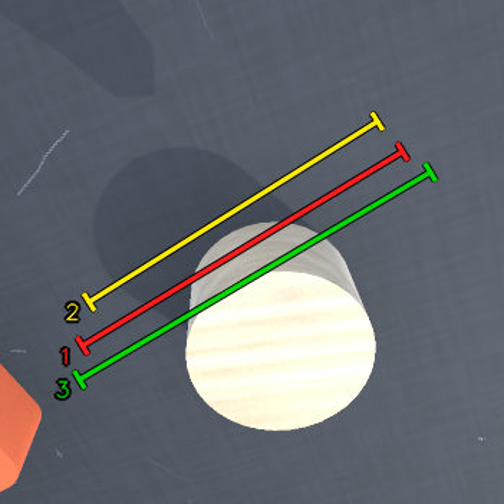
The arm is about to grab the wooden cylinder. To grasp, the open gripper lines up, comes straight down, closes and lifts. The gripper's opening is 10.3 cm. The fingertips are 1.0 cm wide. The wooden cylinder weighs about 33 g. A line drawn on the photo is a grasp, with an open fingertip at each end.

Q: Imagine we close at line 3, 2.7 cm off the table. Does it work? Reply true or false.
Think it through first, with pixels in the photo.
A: Open fingertips: [79, 379] and [430, 172]
Way in: clear.
The fingers overlap it by 0.5 cm from their tips.
They meet a corner or a slope.
That's too steep for friction to hold.
Answer: false
